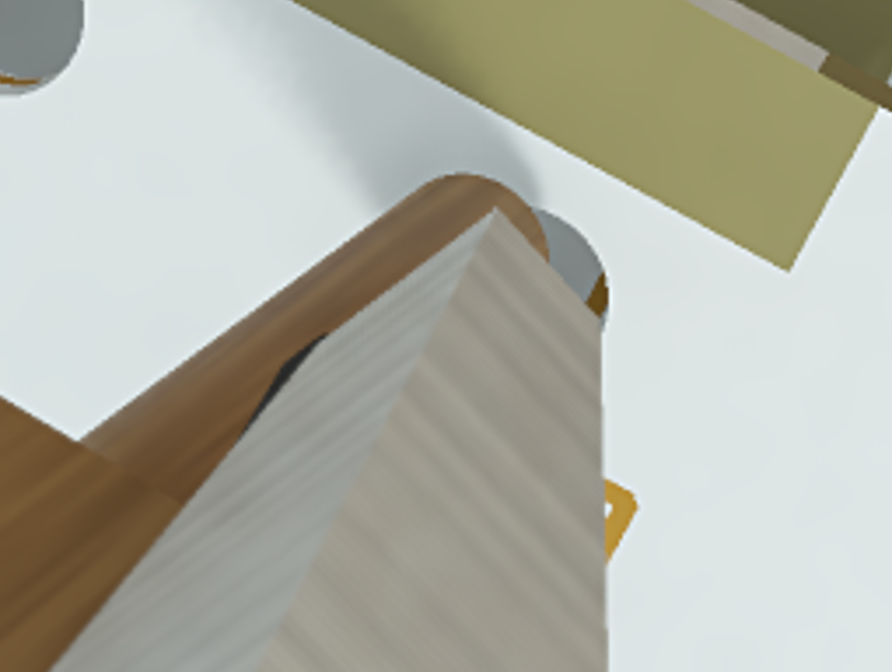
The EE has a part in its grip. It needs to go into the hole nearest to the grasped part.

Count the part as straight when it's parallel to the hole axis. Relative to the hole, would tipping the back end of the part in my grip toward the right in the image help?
Yes

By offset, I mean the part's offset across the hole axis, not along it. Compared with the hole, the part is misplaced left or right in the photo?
Left

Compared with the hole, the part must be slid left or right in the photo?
Right

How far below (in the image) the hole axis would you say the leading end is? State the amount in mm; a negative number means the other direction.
-2

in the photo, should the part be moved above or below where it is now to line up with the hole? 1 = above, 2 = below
2

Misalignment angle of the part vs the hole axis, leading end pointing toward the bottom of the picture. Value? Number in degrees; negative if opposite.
+1.8
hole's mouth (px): (517, 293)
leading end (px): (469, 255)
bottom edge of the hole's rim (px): (519, 382)
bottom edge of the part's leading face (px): (470, 336)
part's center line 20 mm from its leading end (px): (250, 436)
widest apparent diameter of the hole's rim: 187 px
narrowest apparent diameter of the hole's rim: 172 px
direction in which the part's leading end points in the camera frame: [0.22, -0.16, 0.96]
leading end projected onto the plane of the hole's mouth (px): (482, 239)
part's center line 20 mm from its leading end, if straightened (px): (305, 458)
